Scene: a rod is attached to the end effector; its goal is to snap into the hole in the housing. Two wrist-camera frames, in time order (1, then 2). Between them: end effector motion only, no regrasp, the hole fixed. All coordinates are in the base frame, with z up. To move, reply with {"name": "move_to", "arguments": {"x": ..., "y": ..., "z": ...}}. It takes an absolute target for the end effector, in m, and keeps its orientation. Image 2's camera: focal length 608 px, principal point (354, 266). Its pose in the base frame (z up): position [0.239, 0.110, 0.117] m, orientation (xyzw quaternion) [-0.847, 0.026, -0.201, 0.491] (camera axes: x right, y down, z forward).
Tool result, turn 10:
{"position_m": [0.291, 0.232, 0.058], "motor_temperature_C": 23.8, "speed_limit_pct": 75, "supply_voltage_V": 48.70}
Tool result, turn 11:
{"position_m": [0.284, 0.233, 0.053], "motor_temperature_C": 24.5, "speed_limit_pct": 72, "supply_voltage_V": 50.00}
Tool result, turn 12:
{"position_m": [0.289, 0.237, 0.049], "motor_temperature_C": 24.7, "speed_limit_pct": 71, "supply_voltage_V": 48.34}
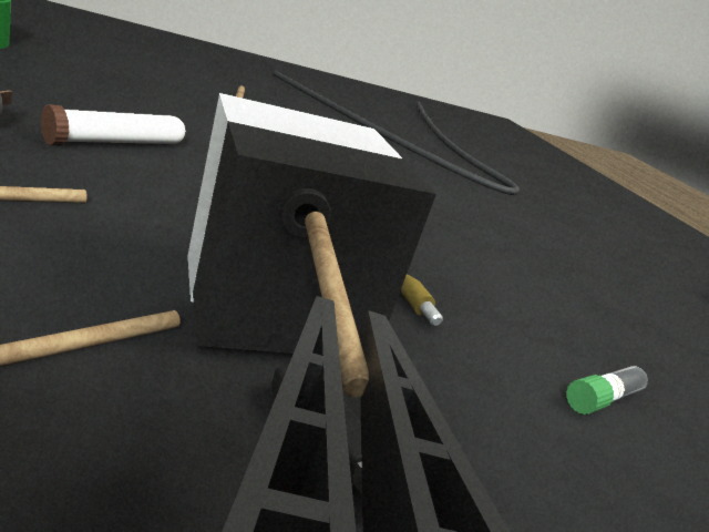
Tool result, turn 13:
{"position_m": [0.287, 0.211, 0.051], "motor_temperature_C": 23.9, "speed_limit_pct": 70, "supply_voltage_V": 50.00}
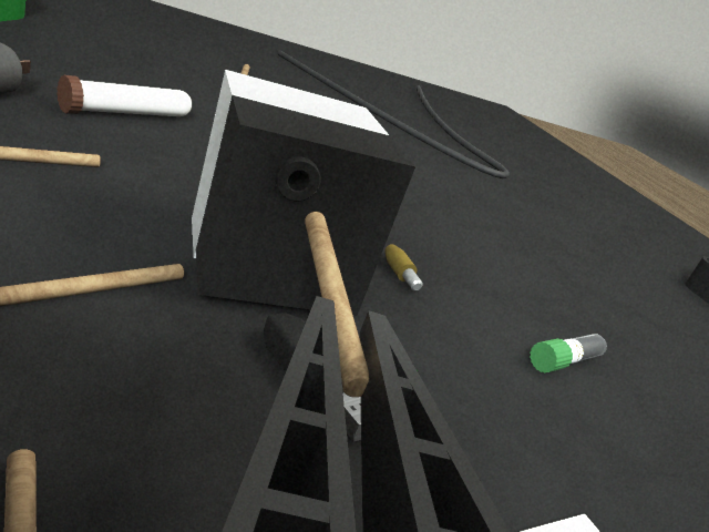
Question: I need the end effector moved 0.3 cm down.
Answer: {"name": "move_to", "arguments": {"x": 0.287, "y": 0.211, "z": 0.048}}

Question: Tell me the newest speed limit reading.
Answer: 70%

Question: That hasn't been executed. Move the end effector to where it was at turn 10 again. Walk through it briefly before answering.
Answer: Now at [0.287, 0.211, 0.051]
Move by [0.004, 0.021, 0.007]
x: 0.287 + 0.004 = 0.291
y: 0.211 + 0.021 = 0.232
z: 0.051 + 0.007 = 0.058
=> {"name": "move_to", "arguments": {"x": 0.291, "y": 0.232, "z": 0.058}}
